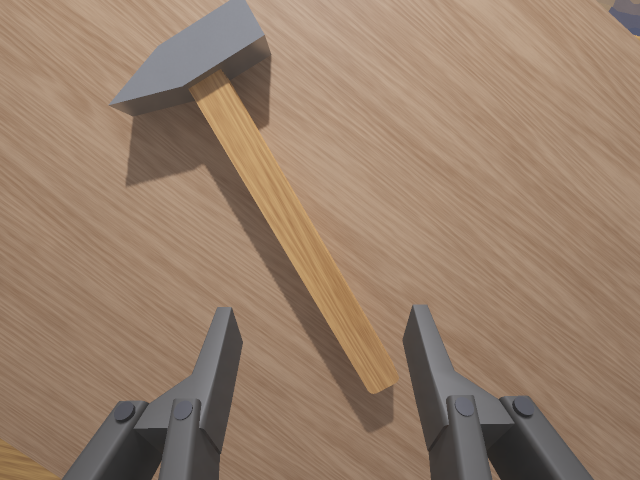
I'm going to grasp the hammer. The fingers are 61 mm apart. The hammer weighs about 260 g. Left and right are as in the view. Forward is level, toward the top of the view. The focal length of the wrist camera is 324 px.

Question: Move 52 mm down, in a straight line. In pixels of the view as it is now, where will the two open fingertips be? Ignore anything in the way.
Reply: [263, 287] and [380, 286]

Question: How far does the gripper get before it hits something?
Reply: All the way

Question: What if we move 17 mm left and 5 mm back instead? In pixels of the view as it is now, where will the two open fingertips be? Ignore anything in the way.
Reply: [190, 338] and [359, 335]

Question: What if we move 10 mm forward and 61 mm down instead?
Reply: [265, 264] and [377, 262]

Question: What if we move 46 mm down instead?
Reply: [260, 291] and [382, 289]

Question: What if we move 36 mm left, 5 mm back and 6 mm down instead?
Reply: [147, 332] and [307, 330]
